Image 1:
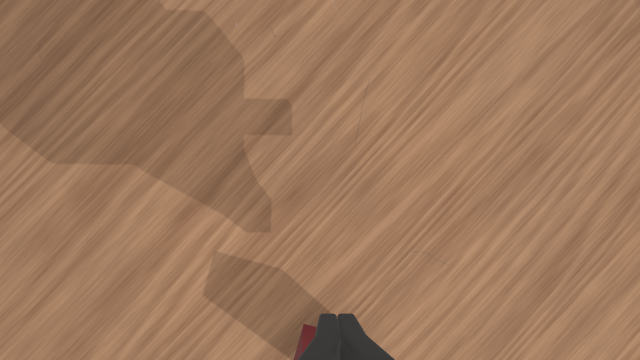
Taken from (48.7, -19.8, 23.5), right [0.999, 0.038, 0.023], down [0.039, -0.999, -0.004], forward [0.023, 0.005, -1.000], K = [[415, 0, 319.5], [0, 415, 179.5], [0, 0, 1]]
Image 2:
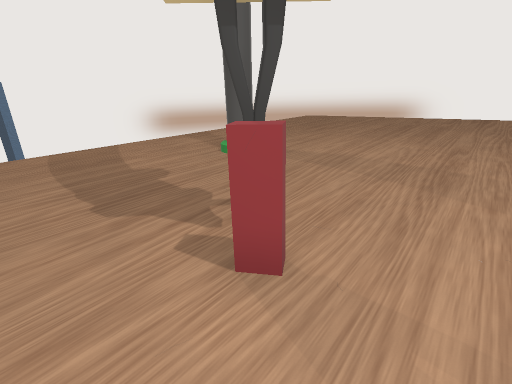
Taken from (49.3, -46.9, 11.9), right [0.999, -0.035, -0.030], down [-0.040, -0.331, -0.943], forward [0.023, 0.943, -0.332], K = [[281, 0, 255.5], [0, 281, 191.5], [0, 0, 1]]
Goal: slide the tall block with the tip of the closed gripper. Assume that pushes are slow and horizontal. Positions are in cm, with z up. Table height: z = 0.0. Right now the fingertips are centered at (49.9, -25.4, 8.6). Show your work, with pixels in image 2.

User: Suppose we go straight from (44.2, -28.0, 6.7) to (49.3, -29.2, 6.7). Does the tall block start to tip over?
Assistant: Center of mass: (259, 200)
Path: (175, 174) to (248, 176)
The push is 6.7 cm up, and the edge of the base is 1.7 cm past the center of mass.
Tipping takes table friction over about 0.3, and most tables have more.
Answer: Yes
